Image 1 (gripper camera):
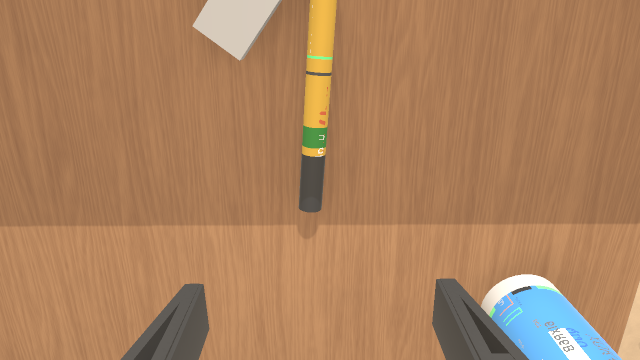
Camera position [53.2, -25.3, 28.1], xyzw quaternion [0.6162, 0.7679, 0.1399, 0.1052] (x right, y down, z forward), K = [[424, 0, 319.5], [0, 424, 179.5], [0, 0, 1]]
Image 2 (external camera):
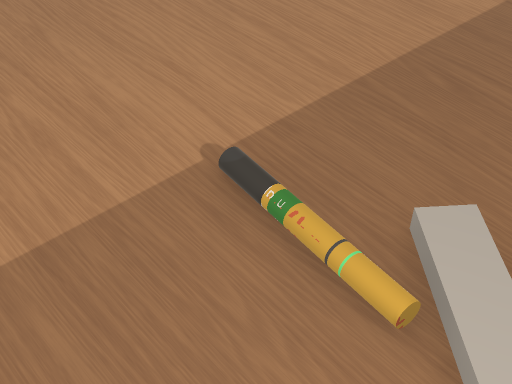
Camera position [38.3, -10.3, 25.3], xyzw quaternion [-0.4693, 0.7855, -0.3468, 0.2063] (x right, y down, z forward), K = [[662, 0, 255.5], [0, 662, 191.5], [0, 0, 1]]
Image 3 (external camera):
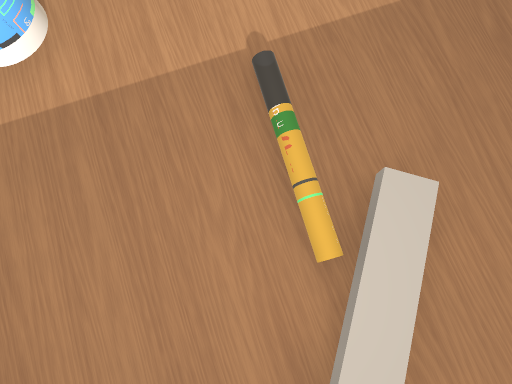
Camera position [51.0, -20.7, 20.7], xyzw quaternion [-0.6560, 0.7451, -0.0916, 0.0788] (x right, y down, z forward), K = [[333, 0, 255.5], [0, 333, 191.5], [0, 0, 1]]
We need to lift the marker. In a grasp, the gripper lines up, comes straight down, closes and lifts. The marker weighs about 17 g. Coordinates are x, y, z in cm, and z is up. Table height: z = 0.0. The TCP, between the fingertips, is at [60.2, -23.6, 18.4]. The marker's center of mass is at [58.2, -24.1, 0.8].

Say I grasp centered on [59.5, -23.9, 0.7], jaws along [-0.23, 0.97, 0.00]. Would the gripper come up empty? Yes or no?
No
